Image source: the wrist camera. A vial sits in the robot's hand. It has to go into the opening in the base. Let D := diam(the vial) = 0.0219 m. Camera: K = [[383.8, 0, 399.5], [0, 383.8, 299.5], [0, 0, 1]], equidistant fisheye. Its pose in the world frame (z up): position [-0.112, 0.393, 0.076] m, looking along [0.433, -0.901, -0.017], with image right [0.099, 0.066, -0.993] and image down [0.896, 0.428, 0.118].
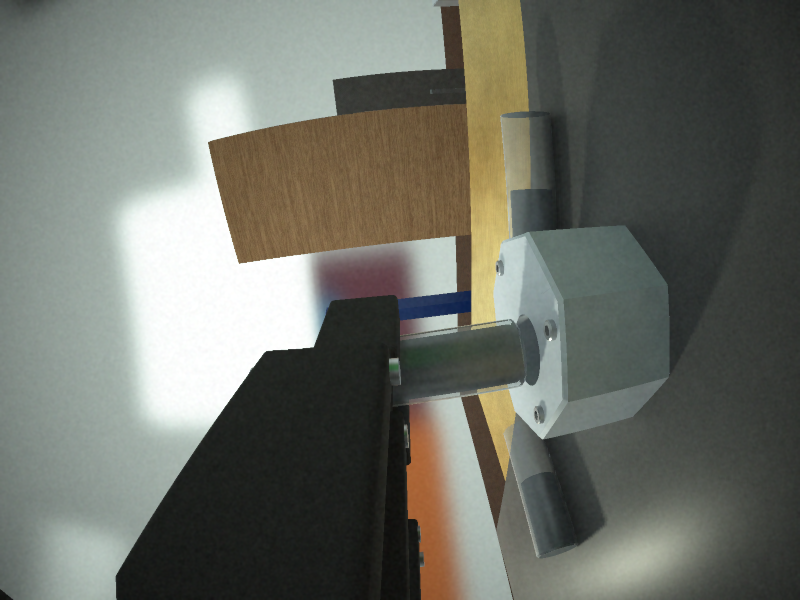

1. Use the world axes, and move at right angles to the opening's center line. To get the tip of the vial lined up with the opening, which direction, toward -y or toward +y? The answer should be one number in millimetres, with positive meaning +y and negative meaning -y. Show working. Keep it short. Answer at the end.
Move toward the bottom of the picture ≈ -0.3 mm, along [0.81, 0.58, 0.00]
Move away from the viewer ≈ 0.4 mm, along [0.58, -0.81, 0.00]
y: -0.3 × 0.58 + 0.4 × -0.81 = -0.5 mm
=> -0.5
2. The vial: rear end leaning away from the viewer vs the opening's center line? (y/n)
yes
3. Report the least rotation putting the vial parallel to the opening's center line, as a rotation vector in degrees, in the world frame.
[-2, -3, 0]
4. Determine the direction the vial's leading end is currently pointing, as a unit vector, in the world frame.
[-0.05, 0.04, -1.00]
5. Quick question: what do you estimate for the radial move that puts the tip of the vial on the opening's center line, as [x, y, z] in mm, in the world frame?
[0.0, -0.4, 0.0]
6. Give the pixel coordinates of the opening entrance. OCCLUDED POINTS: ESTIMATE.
(526, 350)
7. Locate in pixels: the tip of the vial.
(517, 352)
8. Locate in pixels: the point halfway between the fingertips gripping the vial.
(372, 355)
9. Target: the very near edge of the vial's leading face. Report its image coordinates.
(525, 351)
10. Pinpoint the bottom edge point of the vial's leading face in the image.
(522, 383)
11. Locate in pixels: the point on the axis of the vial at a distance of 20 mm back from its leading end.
(455, 362)
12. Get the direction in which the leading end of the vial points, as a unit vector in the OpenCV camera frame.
[0.99, -0.14, -0.04]
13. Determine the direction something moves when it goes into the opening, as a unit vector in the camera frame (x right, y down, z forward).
[0.99, -0.12, 0.02]
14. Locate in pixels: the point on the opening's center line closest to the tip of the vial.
(517, 351)
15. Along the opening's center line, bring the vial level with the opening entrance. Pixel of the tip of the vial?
(527, 350)
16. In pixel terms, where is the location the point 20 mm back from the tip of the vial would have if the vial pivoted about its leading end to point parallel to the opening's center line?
(455, 361)
